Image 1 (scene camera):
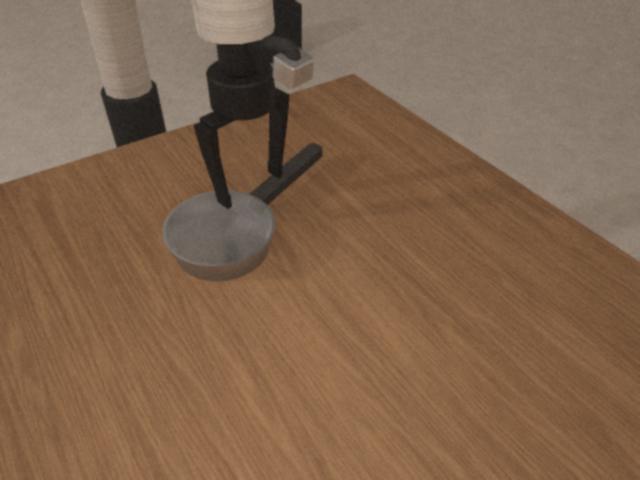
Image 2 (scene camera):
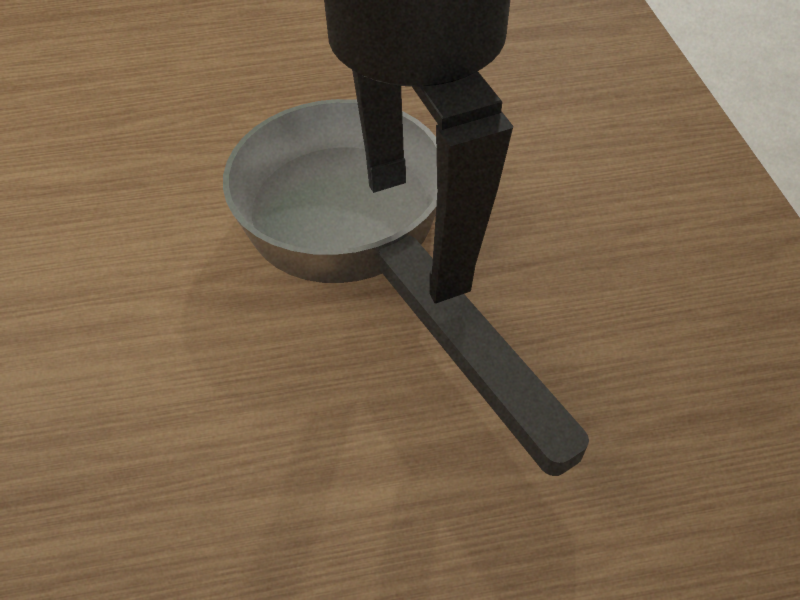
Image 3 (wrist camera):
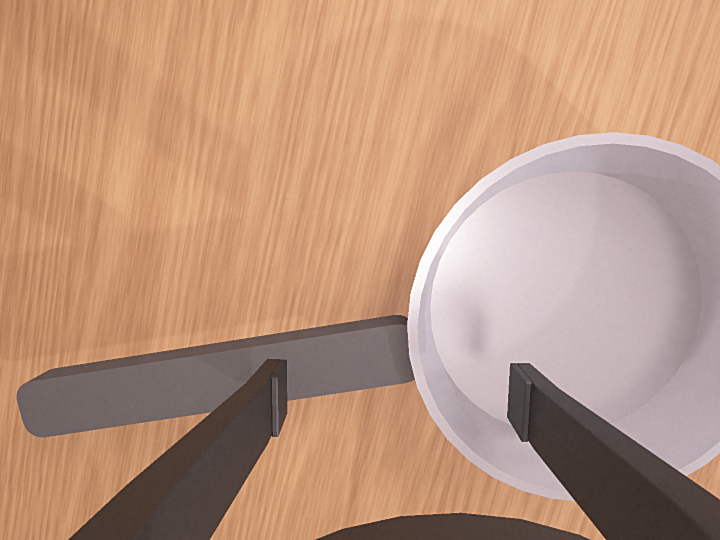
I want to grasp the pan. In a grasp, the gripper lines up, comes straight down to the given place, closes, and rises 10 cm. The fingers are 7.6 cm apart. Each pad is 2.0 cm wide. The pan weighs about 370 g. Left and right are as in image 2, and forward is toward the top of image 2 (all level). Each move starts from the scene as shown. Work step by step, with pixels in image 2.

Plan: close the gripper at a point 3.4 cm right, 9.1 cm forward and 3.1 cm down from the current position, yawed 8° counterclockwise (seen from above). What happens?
Open fingertips: [436, 128] and [503, 197]
Their height above the table: 0.5 cm
Way in: clear.
Between the pads: nothing. They close 1.3 cm to the side of it.
Answer: The fingers miss it, and close on air.

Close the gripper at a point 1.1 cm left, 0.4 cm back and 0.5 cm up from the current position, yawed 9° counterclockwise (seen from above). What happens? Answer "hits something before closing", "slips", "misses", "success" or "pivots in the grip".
Open fingertips: [360, 191] and [436, 284]
Their height above the table: 4.1 cm
Way in: clear.
Between the pads: nothing. They close 0.8 cm short of it.
Answer: misses

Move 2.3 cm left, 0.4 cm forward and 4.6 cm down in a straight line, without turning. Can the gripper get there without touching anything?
Path of the gripper's tip: [416, 235] to [377, 283]
Height above the table: 3.7 cm to -0.9 cm
After 0.9 cm, a finger hits the pan at [423, 304].
Answer: No.

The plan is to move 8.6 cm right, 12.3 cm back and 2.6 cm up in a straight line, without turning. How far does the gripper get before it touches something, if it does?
Path of the gripper's tip: [416, 235] to [640, 418]
Height above the table: 3.7 cm to 6.3 cm
Nothing is in the way.
Answer: All the way
